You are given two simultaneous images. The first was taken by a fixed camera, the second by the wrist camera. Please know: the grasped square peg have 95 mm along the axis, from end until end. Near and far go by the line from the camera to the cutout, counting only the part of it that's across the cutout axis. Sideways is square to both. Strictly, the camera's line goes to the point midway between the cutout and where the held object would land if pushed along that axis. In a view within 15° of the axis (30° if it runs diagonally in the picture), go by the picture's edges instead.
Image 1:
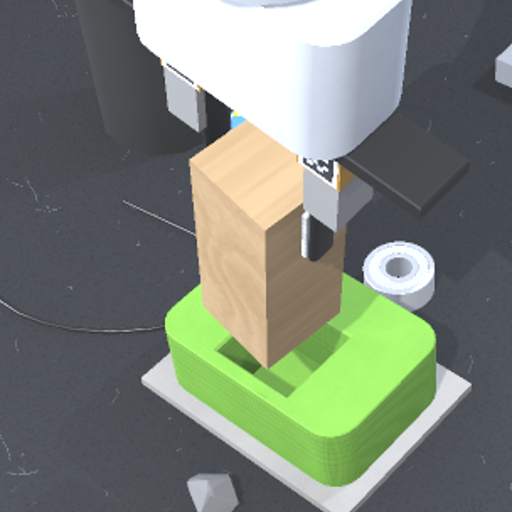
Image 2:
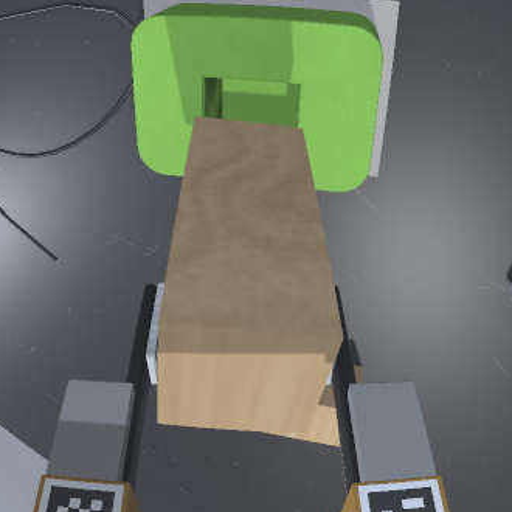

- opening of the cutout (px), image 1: (283, 342)
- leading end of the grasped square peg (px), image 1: (271, 309)
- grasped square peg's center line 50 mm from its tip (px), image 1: (270, 238)
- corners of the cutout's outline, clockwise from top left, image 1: (216, 349), (280, 292), (350, 336), (287, 395)
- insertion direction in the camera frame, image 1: [0.05, 0.68, 0.74]
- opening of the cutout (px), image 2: (250, 126)
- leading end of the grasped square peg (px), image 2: (242, 168)
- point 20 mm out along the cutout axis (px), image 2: (240, 145)
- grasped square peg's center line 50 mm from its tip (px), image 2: (241, 257)
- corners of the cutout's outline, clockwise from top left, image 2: (203, 77), (300, 84), (294, 173), (205, 164)
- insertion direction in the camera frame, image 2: [0.17, -0.53, 0.83]
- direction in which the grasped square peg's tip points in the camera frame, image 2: [-0.02, -0.60, 0.80]
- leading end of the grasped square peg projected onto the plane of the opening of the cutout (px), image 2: (255, 139)
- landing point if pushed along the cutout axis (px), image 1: (277, 353)

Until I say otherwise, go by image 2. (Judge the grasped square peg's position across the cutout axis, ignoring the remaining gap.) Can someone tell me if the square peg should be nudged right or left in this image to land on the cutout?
It should be nudged left.

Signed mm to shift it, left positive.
4.1 mm

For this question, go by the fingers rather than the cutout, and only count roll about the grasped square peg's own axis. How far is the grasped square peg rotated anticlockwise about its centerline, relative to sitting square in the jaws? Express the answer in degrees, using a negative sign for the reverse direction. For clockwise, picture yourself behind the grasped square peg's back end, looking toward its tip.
-7

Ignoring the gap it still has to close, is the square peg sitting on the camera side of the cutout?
No

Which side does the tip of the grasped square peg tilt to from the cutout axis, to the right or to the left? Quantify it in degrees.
left, 12°

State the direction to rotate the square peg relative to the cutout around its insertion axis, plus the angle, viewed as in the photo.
counterclockwise, 7°

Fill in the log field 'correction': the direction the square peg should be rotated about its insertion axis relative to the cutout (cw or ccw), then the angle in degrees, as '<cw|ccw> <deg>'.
ccw 7

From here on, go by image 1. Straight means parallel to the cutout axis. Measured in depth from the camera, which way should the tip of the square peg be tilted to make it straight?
Toward the camera

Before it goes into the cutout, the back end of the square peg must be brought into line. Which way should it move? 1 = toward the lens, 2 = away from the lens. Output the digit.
2
